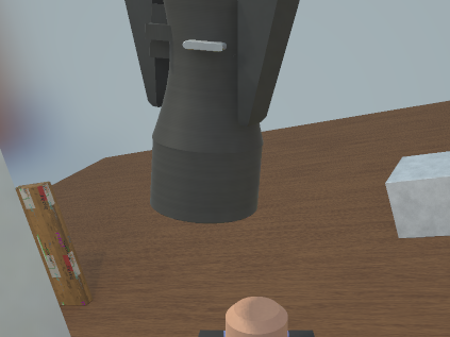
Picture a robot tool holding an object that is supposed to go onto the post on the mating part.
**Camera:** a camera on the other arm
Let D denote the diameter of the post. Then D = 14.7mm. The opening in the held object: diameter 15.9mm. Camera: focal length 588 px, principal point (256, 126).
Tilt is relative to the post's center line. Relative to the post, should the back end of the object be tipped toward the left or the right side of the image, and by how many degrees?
Toward the left side, 4 degrees
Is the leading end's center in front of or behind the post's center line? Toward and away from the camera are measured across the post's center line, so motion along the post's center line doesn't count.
behind
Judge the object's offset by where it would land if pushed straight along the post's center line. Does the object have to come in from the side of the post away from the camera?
Yes
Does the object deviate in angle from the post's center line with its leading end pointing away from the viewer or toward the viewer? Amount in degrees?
2° toward
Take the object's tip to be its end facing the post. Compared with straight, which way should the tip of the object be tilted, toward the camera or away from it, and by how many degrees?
Away from the camera, 2°
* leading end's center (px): (204, 204)
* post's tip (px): (256, 308)
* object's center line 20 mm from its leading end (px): (209, 117)
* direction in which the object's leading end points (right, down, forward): [-0.08, 0.98, 0.20]
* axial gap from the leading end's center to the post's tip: 25.6 mm
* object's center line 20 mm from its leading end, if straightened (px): (202, 118)
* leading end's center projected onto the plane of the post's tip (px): (206, 305)
